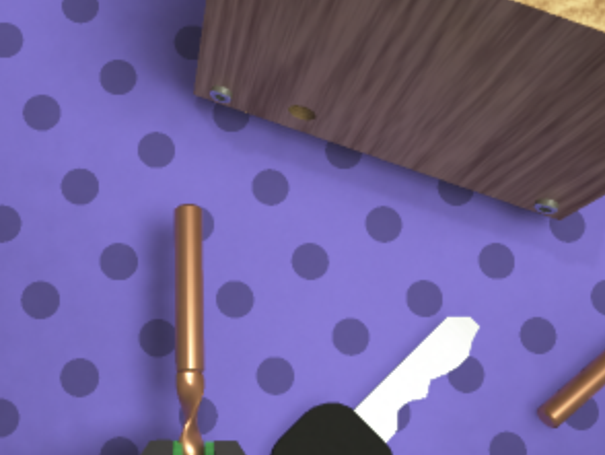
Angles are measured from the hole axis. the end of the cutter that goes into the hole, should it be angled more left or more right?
right
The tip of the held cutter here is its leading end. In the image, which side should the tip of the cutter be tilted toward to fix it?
Right
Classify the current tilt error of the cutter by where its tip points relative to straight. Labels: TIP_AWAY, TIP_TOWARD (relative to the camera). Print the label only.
TIP_AWAY
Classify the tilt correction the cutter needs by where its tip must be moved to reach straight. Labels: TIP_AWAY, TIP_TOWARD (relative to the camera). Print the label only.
TIP_TOWARD
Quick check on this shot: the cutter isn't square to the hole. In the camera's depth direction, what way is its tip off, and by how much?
Away from the camera, 3.2°
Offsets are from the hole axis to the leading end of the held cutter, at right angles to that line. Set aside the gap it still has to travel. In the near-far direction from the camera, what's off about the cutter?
It's too near the camera.
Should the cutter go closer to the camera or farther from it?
Farther
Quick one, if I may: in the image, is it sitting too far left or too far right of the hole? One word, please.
left
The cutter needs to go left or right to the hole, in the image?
Right
